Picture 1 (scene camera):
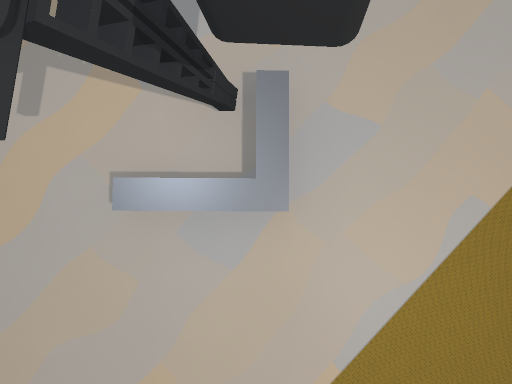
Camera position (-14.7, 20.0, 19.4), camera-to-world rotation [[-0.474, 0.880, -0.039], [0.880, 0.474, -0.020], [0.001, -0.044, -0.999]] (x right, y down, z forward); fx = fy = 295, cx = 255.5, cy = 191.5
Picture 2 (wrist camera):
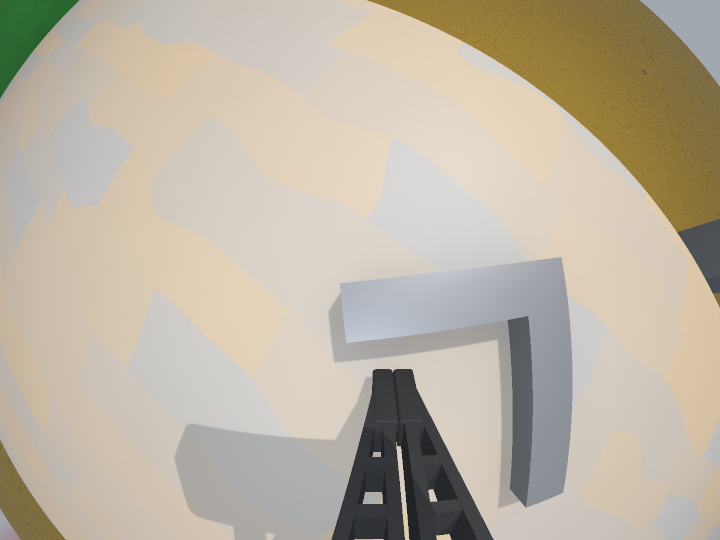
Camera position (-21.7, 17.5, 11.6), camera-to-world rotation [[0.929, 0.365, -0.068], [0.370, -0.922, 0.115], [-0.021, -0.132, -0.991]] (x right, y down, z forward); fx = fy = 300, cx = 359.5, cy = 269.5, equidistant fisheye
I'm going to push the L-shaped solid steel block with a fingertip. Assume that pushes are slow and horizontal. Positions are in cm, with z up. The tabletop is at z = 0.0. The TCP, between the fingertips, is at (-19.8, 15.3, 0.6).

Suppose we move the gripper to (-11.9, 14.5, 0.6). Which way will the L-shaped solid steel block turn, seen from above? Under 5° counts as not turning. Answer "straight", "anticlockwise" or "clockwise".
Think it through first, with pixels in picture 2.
The push goes from (392, 381) to (545, 445).
In picture 2, it goes mostly right.
The center of mass is at (506, 359). Projected to the push's height, it's at (502, 358).
The push's line passes below the center of mass.
Pushing right, below the center of mass, turns it counterclockwise.
Answer: anticlockwise

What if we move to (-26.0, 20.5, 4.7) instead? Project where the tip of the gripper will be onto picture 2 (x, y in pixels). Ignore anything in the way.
(263, 144)

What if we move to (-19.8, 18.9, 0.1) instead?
(425, 291)

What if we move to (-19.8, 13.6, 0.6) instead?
(374, 420)

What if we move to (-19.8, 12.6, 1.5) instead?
(364, 452)
